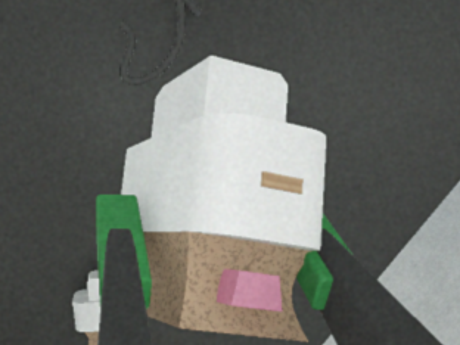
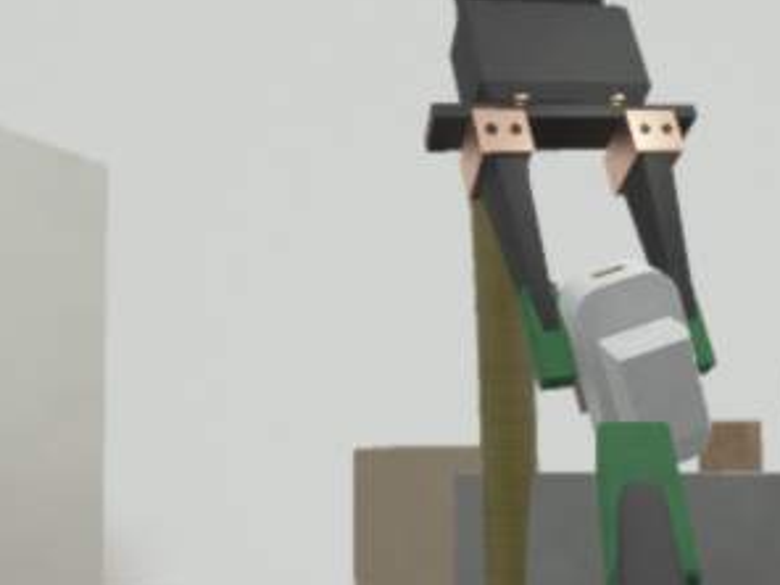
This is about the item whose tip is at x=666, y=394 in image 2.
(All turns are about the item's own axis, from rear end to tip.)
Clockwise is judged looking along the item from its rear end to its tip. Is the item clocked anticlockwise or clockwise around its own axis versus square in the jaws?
Clockwise
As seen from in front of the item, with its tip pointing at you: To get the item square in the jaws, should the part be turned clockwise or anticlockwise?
Clockwise
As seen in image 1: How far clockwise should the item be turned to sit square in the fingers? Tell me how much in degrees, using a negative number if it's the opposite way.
-16.3
